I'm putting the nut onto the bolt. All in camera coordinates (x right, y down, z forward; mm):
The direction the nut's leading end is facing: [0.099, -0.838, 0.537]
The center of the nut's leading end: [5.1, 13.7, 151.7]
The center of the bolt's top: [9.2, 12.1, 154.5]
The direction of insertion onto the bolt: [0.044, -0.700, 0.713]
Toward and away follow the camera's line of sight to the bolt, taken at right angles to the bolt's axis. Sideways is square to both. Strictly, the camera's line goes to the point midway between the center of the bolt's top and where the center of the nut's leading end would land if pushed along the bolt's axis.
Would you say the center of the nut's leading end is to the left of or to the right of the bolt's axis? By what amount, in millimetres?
3.9 mm left
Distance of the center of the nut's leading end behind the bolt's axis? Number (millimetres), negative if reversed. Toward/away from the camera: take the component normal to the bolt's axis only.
-0.9
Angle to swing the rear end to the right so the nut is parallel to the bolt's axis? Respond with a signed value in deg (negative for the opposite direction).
3.5
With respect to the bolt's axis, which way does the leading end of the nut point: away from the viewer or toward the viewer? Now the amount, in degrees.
12.7° toward
